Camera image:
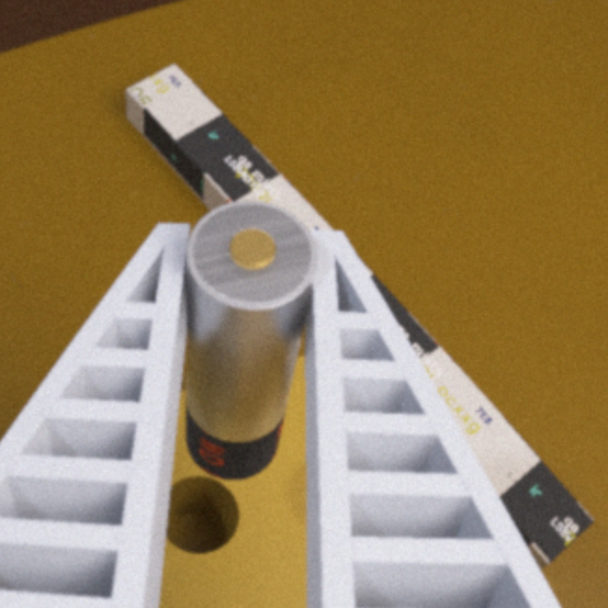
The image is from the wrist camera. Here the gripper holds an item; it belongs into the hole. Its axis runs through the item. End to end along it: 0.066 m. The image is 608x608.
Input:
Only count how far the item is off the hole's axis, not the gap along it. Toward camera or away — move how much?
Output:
4.7 mm toward the camera.
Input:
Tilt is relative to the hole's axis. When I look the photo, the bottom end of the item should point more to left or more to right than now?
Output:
left
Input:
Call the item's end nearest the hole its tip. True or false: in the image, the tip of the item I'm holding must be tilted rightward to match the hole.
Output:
False
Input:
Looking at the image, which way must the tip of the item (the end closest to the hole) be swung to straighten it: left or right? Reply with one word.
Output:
left
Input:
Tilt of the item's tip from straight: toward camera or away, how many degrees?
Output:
Toward, 3°
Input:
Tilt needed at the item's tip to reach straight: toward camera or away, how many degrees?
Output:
Away, 3°
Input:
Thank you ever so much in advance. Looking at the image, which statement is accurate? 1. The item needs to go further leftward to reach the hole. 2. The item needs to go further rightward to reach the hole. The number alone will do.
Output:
1
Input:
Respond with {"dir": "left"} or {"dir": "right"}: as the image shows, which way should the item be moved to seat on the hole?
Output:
{"dir": "left"}
